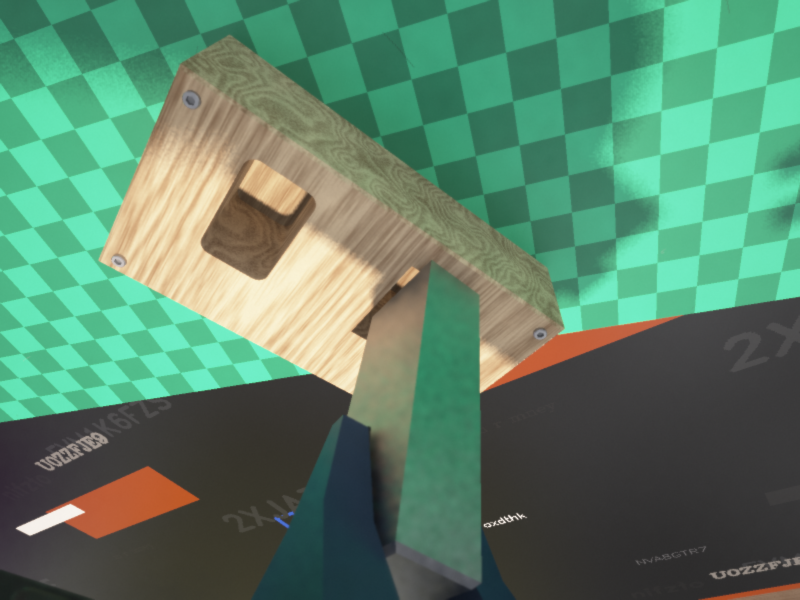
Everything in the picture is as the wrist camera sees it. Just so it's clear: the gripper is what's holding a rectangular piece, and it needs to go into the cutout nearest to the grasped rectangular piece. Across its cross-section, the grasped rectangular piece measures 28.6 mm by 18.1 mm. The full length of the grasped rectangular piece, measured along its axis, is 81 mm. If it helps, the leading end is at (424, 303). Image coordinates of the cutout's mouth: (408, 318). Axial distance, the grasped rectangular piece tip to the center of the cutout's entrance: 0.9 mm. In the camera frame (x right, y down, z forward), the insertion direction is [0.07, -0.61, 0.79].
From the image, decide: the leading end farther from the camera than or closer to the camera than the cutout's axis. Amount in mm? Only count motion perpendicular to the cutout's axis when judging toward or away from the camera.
7 mm closer
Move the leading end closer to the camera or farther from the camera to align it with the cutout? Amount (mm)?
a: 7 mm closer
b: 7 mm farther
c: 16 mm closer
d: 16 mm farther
b
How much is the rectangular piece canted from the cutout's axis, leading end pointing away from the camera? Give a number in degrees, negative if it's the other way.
0
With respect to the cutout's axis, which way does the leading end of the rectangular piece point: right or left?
right
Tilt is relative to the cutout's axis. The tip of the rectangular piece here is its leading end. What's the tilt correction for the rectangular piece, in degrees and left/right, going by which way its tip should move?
3° left
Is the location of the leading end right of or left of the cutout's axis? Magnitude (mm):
5 mm right
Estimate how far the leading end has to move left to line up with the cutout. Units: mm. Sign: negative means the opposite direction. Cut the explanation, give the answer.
5
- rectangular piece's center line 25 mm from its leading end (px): (416, 363)
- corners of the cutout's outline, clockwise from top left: (411, 266), (469, 304), (405, 362), (350, 331)
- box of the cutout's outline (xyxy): [350, 266, 469, 362]
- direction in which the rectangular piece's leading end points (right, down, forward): [0.12, -0.61, 0.78]
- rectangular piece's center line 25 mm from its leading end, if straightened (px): (421, 363)
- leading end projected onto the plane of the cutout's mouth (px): (424, 301)
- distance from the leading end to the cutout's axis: 8 mm
